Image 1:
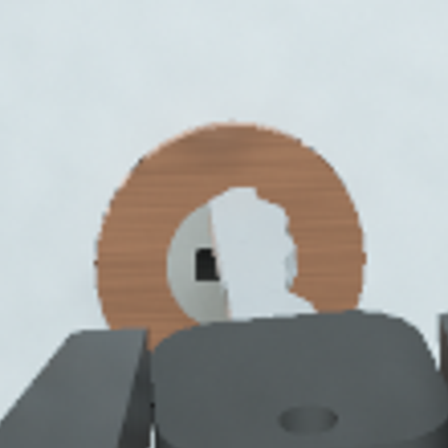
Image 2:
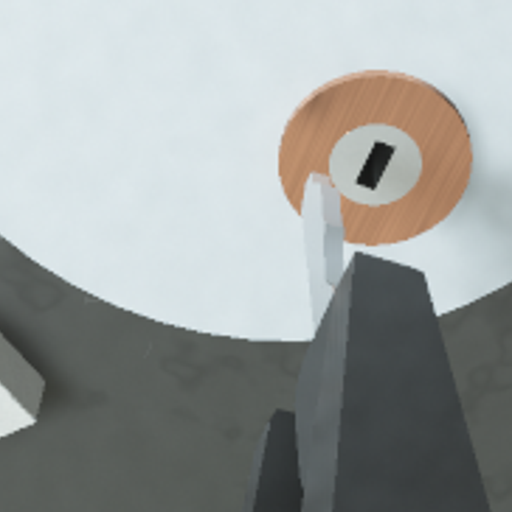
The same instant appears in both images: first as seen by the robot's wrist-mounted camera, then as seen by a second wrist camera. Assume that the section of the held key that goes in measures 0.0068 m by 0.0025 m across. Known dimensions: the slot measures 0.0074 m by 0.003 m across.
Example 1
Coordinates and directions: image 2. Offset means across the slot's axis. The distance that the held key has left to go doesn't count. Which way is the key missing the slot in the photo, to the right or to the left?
It's missing it to the left.

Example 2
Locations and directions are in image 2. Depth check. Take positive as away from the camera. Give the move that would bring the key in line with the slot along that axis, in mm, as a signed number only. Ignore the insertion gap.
+4

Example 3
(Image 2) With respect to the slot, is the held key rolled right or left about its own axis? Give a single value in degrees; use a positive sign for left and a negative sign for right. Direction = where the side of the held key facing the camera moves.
3

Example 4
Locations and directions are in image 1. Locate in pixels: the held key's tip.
[242, 201]

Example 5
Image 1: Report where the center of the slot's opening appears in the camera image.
[231, 263]

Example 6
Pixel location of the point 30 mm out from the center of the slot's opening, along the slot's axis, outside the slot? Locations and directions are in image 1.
[265, 385]

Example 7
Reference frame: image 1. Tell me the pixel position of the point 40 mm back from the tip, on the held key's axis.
[298, 407]

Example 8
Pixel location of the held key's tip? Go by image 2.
[317, 180]

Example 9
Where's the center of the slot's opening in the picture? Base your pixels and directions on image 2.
[375, 165]

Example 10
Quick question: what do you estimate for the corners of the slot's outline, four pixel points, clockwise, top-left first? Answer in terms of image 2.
[376, 140], [396, 147], [374, 190], [354, 183]

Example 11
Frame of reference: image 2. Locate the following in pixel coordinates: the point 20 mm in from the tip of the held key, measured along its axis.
[329, 273]

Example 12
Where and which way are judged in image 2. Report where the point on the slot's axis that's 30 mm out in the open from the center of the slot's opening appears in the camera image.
[386, 296]

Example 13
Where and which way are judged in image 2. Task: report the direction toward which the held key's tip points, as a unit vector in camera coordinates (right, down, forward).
[-0.10, -0.70, 0.71]

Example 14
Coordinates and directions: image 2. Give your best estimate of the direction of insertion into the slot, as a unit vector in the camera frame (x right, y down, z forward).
[-0.04, -0.68, 0.73]

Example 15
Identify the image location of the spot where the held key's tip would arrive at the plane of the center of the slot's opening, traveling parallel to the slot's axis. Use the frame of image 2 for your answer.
[316, 143]

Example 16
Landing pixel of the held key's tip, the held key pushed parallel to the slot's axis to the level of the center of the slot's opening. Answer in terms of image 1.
[233, 172]
